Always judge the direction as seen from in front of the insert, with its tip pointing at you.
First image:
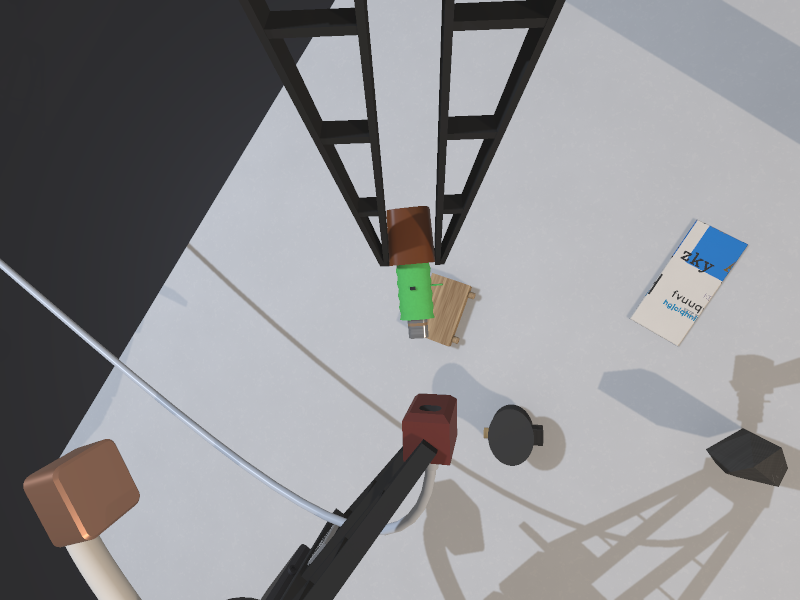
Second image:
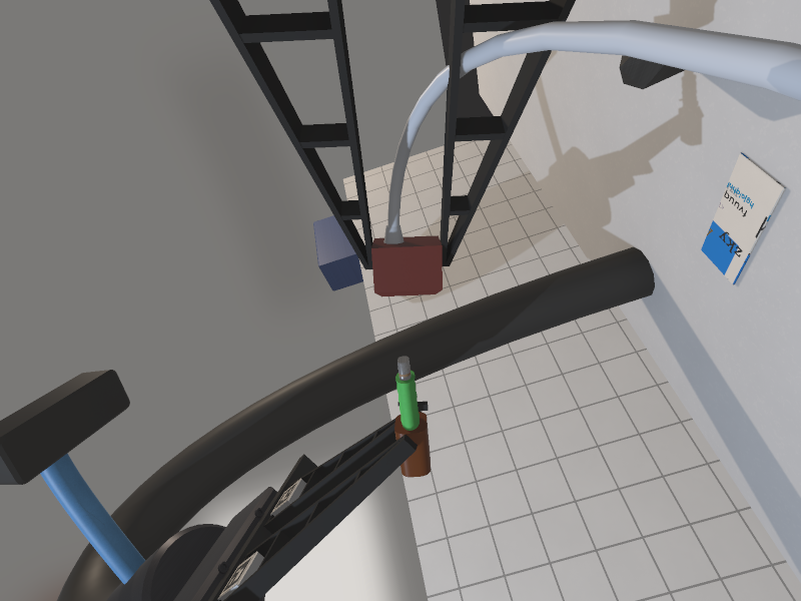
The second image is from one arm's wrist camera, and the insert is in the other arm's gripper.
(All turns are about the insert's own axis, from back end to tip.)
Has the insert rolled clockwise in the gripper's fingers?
No

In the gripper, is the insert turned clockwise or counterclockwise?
Counterclockwise
